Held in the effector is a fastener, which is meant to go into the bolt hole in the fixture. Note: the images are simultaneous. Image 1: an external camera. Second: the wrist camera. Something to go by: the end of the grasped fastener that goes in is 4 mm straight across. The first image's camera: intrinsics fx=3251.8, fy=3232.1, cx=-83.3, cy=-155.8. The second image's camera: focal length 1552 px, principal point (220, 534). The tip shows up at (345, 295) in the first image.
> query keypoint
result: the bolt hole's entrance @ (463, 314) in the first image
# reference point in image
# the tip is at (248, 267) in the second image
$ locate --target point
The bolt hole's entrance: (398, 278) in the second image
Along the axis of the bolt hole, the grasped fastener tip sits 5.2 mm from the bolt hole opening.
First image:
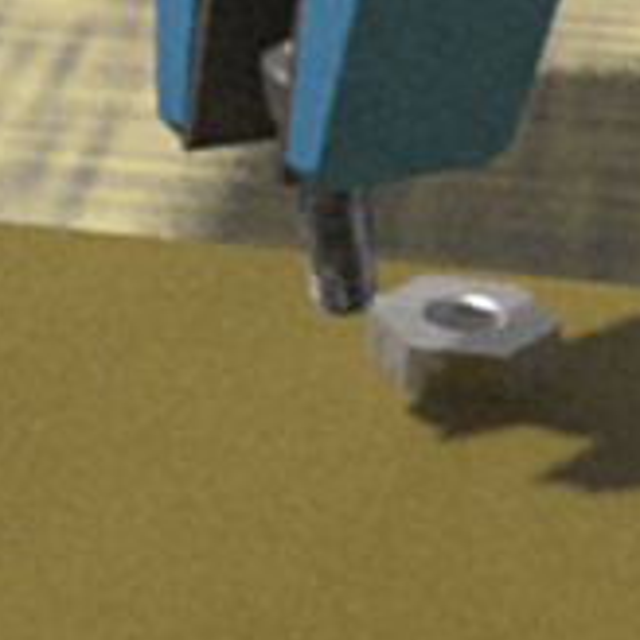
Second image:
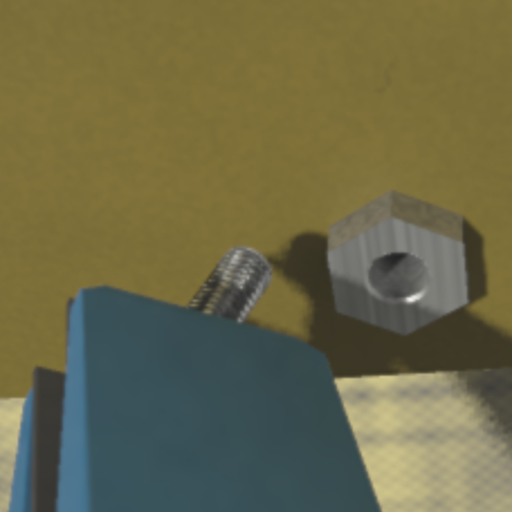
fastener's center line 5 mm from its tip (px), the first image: (337, 231)
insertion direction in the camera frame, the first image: [-0.01, 0.95, 0.30]
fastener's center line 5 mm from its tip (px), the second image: (219, 307)
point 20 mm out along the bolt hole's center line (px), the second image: (390, 468)
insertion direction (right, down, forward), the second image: [0.10, -0.76, 0.64]
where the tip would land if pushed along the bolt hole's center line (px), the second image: (254, 222)
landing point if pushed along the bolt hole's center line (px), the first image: (340, 375)
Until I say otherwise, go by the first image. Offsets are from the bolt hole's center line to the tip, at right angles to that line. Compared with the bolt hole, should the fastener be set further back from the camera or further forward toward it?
Further back
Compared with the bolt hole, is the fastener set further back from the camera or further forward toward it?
Further forward
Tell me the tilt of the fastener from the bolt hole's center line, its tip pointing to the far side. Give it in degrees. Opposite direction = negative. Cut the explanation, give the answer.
18
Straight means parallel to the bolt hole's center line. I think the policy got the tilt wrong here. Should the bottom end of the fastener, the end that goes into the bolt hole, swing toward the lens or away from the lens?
toward
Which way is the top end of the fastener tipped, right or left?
It's tipped left.
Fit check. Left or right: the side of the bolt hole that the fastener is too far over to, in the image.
Left
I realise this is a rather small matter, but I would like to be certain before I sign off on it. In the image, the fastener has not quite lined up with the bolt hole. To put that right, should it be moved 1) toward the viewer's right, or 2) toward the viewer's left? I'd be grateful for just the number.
1
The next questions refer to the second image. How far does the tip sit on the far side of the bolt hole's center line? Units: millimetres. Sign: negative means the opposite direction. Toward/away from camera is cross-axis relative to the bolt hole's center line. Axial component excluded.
-4
